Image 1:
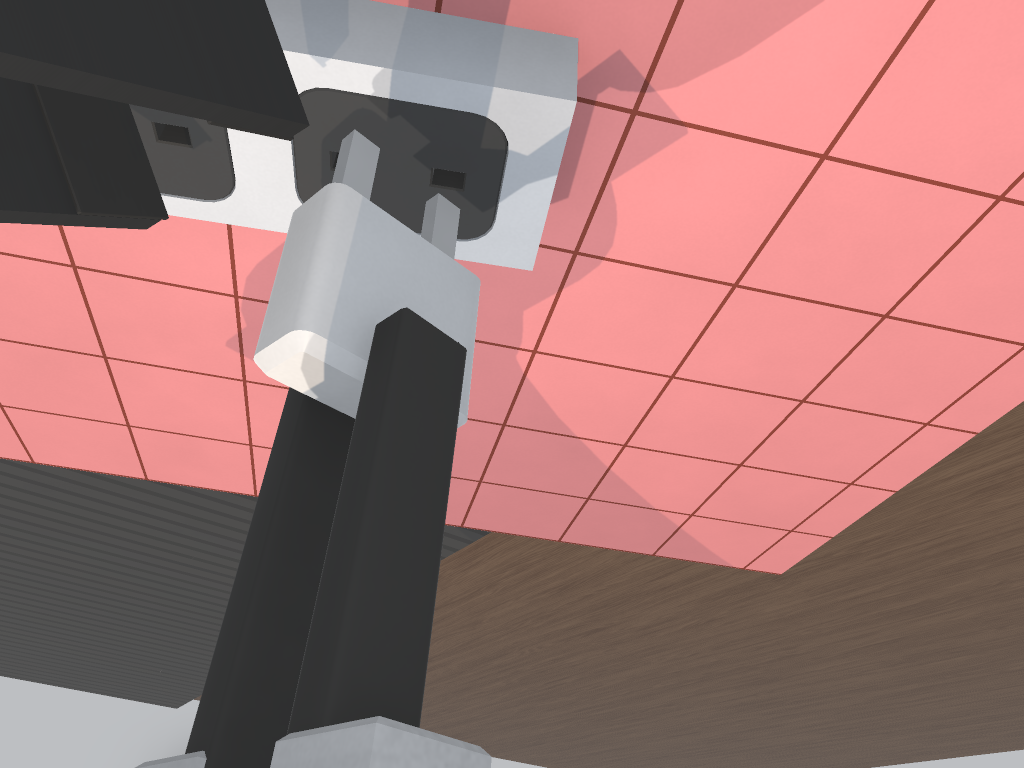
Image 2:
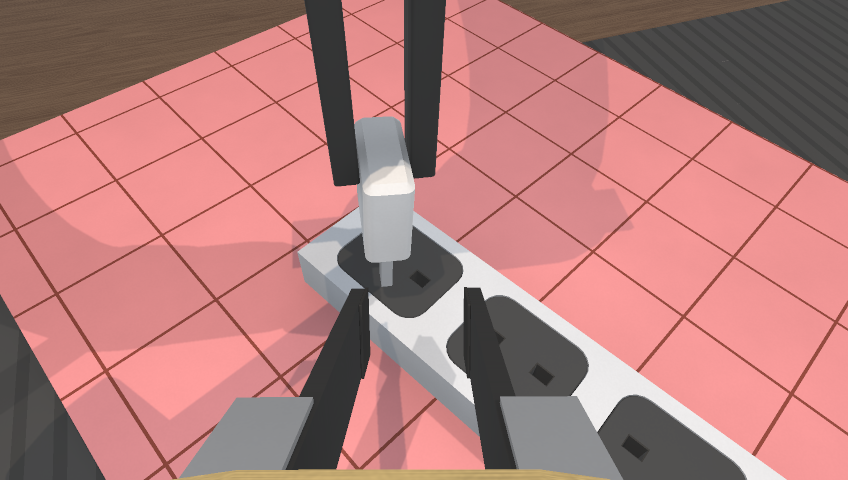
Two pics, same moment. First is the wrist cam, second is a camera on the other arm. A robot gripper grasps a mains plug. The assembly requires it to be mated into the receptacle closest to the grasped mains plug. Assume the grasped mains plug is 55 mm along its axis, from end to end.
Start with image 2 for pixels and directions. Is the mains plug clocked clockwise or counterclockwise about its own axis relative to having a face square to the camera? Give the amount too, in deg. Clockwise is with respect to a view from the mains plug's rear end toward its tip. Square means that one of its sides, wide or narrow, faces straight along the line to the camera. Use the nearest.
counterclockwise, 7 degrees
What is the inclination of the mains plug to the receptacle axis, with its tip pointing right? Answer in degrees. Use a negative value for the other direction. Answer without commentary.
-2
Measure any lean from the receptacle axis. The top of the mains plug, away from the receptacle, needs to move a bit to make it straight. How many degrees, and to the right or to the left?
2° to the left
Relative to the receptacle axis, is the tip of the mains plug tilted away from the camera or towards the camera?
towards
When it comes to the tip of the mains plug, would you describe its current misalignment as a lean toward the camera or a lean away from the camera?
Toward
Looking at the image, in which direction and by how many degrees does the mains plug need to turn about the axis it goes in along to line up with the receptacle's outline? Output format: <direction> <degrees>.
counterclockwise 38
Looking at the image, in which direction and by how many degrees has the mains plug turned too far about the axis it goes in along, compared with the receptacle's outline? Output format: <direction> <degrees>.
clockwise 38
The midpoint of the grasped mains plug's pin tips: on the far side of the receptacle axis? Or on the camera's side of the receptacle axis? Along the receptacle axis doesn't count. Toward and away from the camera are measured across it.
camera's side
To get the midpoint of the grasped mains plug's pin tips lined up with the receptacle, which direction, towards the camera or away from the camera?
away
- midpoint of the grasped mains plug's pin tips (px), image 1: (404, 174)
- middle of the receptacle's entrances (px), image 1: (398, 171)
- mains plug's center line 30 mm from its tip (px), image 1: (383, 289)
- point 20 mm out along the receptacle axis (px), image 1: (384, 236)
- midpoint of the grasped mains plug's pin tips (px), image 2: (382, 257)
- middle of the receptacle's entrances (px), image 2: (399, 263)
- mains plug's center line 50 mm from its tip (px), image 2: (383, 159)
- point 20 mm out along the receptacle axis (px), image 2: (400, 232)
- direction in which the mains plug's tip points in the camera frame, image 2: [-0.06, 0.65, 0.76]
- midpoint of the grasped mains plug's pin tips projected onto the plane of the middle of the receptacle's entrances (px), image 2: (382, 271)
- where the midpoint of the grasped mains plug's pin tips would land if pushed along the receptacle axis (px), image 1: (410, 145)
